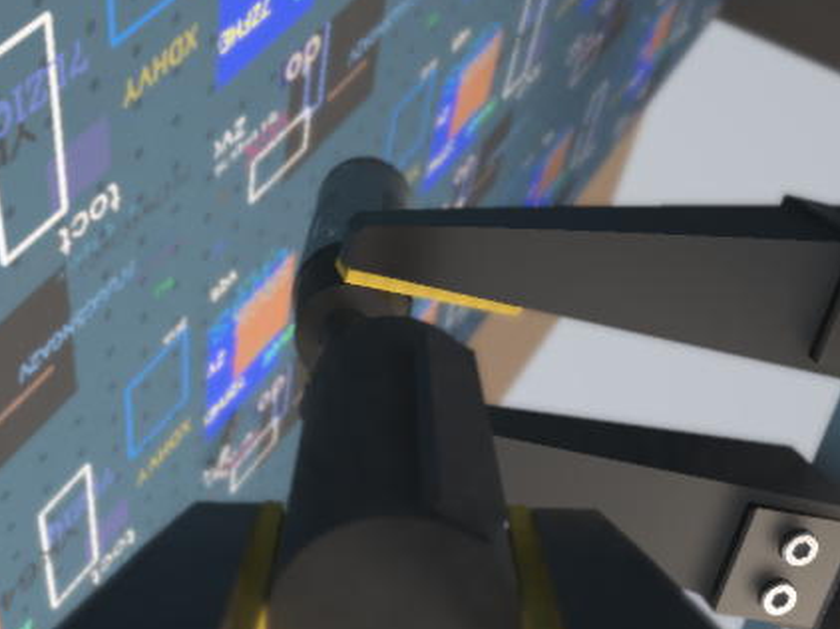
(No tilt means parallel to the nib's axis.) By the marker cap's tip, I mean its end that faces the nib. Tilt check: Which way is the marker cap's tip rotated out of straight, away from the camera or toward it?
The tip is rotated 2.0° away from the camera.

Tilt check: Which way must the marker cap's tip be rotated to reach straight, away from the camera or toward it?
The tip must be rotated 2.0° toward the camera.

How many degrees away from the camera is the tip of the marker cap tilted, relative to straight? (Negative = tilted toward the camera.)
2.0°

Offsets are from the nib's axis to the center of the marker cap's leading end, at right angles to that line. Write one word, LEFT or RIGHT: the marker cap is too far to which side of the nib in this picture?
RIGHT

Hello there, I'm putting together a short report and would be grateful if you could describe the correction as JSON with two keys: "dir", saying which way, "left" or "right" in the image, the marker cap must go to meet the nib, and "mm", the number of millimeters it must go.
{"dir": "left", "mm": 6}

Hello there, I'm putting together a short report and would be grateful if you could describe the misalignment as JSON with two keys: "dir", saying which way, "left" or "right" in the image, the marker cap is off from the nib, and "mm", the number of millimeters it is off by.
{"dir": "right", "mm": 6}

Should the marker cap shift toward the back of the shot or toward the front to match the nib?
Toward the front
